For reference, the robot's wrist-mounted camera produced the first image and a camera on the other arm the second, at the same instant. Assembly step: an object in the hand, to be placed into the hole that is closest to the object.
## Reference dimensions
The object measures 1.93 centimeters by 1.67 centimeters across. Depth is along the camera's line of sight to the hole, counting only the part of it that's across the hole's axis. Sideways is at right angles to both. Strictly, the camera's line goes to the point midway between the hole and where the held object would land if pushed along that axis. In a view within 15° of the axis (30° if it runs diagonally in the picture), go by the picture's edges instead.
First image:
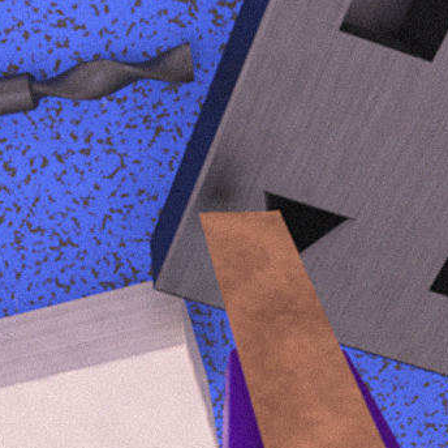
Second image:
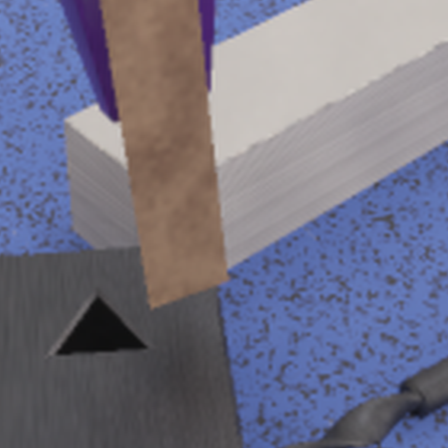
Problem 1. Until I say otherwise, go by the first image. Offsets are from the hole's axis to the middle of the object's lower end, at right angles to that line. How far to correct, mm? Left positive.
-14 mm
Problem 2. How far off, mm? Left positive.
14 mm
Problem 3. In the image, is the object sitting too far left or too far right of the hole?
Left
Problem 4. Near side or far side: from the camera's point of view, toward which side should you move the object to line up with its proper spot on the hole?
Far side
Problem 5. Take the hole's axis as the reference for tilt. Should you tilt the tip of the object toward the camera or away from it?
away
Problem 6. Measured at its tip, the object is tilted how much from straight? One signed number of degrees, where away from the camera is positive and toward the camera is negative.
-8°
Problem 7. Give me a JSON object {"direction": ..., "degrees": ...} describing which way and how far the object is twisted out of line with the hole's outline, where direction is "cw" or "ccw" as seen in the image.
{"direction": "ccw", "degrees": 18}
